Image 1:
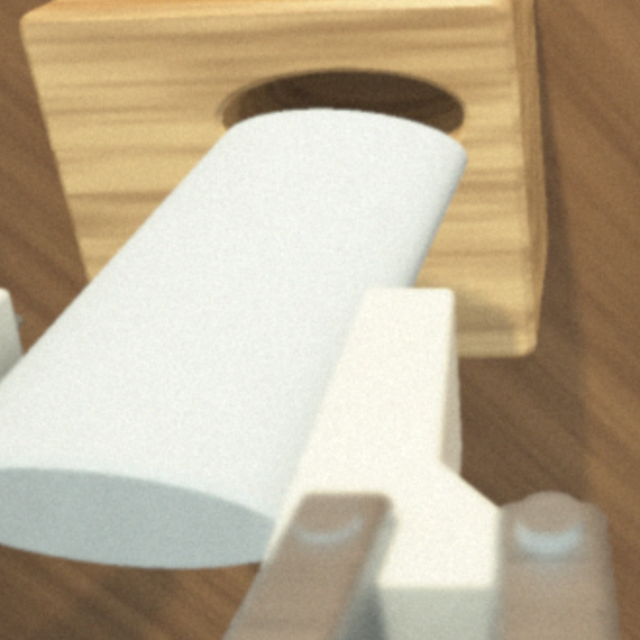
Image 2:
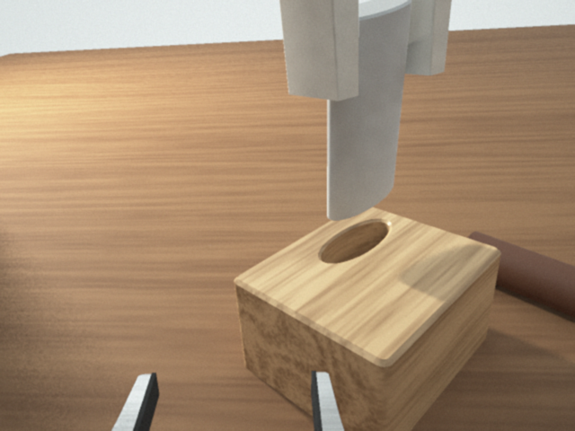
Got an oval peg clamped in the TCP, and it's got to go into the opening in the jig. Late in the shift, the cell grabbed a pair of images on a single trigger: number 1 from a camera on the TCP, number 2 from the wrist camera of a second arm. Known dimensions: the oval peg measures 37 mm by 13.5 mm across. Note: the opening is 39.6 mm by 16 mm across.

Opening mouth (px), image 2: (356, 239)
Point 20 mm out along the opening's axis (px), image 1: (308, 169)
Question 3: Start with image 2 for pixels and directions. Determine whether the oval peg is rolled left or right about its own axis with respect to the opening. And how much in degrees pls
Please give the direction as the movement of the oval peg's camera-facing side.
2.7 deg left
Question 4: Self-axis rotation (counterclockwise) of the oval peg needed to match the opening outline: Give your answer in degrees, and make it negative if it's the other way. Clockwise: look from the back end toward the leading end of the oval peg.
2.7
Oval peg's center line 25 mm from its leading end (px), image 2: (364, 142)
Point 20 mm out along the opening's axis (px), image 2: (357, 193)
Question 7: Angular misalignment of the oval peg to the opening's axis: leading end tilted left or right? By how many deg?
1.7 deg left
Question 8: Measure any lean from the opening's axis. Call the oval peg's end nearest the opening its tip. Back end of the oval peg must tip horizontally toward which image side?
Left
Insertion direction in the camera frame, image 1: [0.03, -0.42, 0.91]
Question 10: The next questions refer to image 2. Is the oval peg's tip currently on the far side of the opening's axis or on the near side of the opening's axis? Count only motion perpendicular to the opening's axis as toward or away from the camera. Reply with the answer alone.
Far side
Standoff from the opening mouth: 15 mm
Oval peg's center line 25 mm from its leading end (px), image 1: (283, 241)
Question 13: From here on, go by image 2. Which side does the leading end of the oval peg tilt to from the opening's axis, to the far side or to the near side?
Far side
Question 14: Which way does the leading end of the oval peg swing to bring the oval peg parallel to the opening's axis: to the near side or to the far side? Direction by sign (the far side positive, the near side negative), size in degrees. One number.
-8.2
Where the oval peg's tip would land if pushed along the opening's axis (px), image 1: (367, 114)
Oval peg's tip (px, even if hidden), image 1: (345, 149)
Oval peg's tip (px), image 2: (361, 199)
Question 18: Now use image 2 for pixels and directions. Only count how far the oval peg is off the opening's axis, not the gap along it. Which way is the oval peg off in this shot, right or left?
It's off to the right.
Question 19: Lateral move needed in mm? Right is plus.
-2 mm
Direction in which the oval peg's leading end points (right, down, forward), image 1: [0.13, -0.51, 0.85]
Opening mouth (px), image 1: (341, 121)
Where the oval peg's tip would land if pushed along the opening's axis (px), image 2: (360, 234)
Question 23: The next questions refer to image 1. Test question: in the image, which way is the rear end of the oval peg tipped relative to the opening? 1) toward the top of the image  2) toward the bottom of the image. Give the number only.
2
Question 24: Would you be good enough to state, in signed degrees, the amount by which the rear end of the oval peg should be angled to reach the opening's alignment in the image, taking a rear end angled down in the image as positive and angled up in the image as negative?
-6.4°
